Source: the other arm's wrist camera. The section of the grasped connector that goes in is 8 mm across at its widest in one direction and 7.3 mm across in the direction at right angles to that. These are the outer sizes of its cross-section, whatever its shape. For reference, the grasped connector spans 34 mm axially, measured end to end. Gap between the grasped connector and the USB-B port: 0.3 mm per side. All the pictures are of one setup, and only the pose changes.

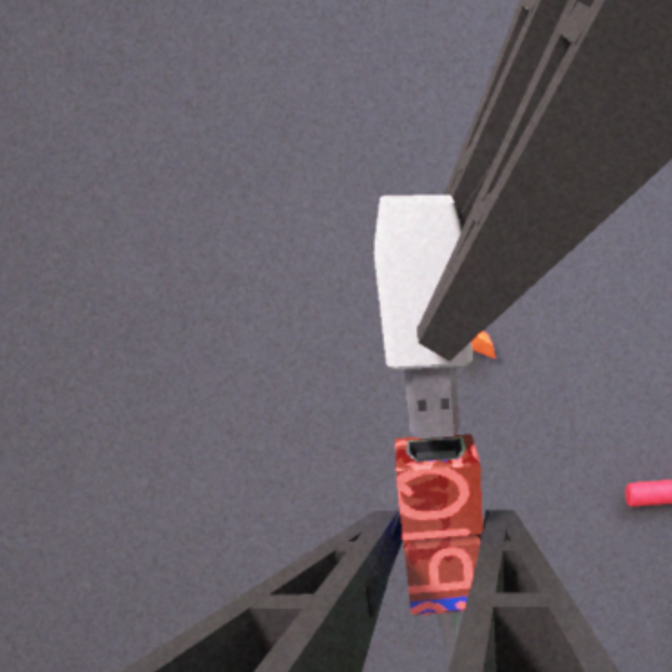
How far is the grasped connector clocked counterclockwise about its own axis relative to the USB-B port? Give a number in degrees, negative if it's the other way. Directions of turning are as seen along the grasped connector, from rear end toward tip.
0.0
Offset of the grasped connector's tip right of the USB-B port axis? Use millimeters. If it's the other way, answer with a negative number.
0
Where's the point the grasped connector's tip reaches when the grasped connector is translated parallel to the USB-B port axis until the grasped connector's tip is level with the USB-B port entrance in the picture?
[436, 449]

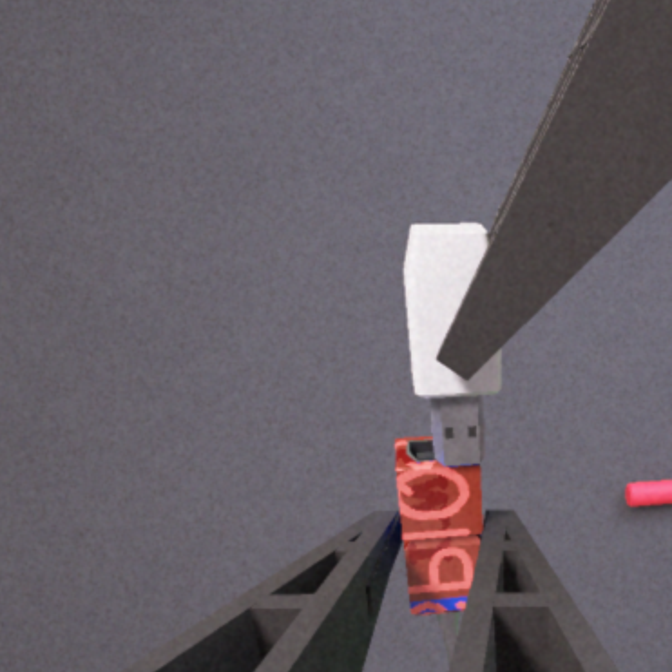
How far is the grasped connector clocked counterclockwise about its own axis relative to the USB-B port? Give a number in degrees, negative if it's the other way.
0.6
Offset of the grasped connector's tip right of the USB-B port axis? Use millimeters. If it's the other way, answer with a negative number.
4
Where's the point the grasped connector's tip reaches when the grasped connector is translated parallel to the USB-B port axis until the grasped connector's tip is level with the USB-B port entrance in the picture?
[460, 457]

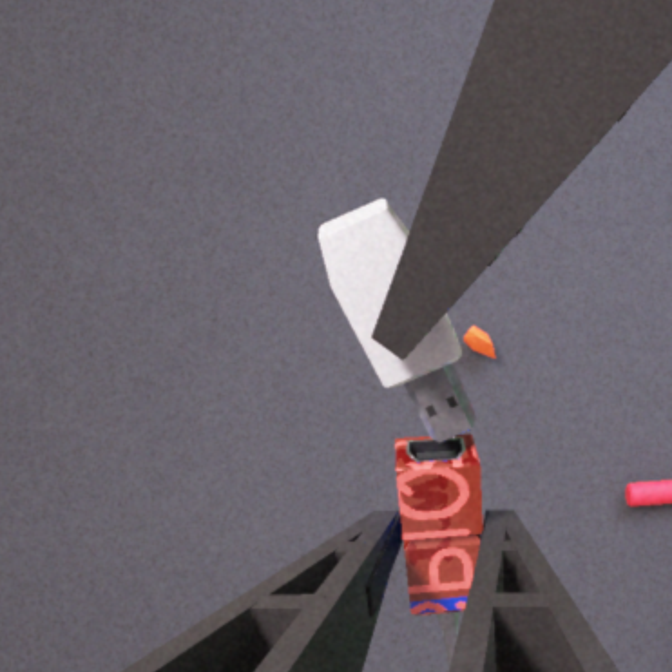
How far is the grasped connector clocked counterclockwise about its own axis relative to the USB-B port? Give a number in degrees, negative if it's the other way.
1.2
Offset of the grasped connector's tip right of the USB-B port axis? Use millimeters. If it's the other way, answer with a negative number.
3
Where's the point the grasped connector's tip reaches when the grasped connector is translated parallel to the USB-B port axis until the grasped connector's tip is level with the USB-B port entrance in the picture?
[454, 448]
